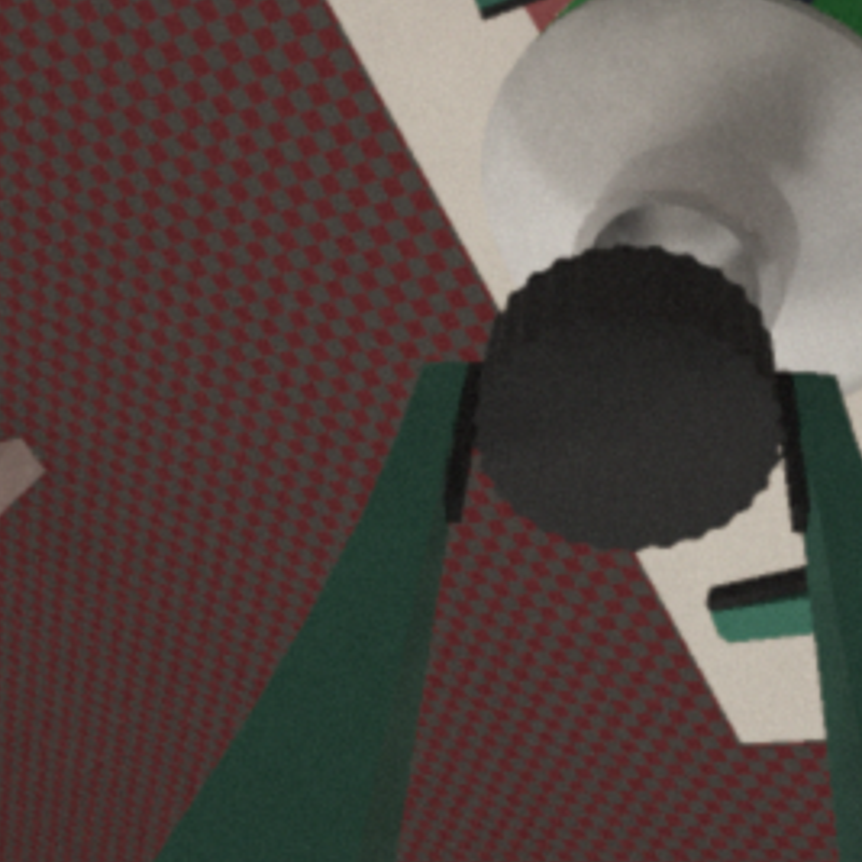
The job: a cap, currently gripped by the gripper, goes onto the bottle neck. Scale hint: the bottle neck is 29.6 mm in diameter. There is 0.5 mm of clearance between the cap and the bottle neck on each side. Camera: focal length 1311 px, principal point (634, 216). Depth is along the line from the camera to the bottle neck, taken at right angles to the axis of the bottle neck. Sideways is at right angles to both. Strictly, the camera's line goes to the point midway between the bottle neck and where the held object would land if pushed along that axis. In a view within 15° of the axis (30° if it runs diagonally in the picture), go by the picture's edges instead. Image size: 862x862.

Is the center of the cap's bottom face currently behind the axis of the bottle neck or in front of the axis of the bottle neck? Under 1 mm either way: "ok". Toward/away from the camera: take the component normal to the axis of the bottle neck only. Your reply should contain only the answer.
ok

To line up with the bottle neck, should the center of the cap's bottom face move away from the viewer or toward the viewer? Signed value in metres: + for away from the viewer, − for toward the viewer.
0.0004

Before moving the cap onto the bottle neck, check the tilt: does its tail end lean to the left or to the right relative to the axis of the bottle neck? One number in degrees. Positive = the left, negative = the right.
-16

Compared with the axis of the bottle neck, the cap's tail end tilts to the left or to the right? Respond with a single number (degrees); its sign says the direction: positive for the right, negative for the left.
16

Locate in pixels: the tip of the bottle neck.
(673, 282)

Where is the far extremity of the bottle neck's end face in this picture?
(636, 353)

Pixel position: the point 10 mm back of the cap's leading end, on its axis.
(628, 417)

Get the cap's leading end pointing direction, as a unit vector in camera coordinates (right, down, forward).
[0.01, -0.52, 0.85]

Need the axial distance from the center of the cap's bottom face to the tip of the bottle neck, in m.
0.0193 m

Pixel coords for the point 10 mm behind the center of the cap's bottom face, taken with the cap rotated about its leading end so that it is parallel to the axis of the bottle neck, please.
(603, 414)

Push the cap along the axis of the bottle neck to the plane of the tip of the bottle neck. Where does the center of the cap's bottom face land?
(674, 280)

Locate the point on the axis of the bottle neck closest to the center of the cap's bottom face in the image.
(629, 366)
